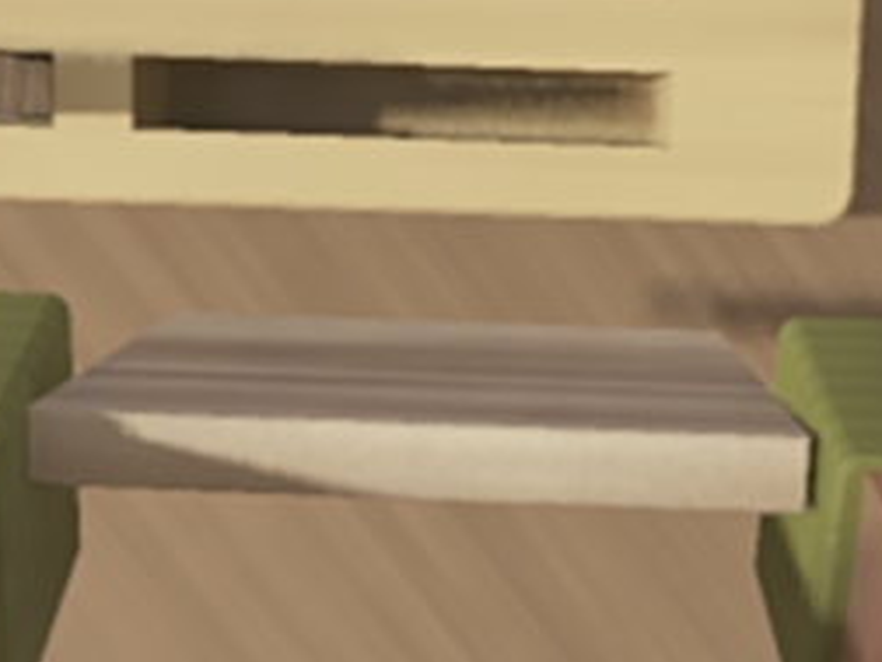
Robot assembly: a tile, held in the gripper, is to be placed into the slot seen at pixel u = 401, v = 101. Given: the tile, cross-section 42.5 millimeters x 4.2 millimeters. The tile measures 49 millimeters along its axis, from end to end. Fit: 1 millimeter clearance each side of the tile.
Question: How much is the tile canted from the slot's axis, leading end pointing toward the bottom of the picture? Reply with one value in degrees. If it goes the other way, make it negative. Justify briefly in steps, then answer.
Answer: Leading end at (444, 347)
30 mm back along its center line: (429, 407)
If it were straight, that would be at (441, 390)
The difference has a component of 16.6 px toward the bottom of the picture
At about 15.64 px/mm, that's 16.6 / 15.64 = 1.1 mm
Its top leans asin(1.1 / 30) = 2° that way, so its leading end points toward the top of the picture
=> -2
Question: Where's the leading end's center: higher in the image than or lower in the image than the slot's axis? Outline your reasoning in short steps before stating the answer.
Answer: Leading end at (444, 347), slot at (401, 101)
Gap along the axis ≈ 9.8 mm
Pushed straight in, it lands at (445, 337)
Its miss has a component of 236.0 px toward the bottom of the picture
Scale that way ≈ 12.12 px/mm
Offset = 236.0 / 12.12 = 19.5 mm
=> Lower
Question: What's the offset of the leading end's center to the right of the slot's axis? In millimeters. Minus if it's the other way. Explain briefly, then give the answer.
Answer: Leading end at (444, 347), slot at (401, 101)
Gap along the axis ≈ 9.8 mm
Pushed straight in, it lands at (445, 337)
Its miss has a component of 43.5 px to the right
Scale that way ≈ 12.08 px/mm
Offset = 43.5 / 12.08 = 3.6 mm
=> 3.6
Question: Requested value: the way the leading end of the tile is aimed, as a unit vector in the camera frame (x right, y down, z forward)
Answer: [0.03, -0.14, 0.99]
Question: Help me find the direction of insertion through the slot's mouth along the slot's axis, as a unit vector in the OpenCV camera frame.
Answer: [0.00, -0.11, 0.99]
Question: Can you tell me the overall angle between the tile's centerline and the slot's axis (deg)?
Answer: 3 degrees
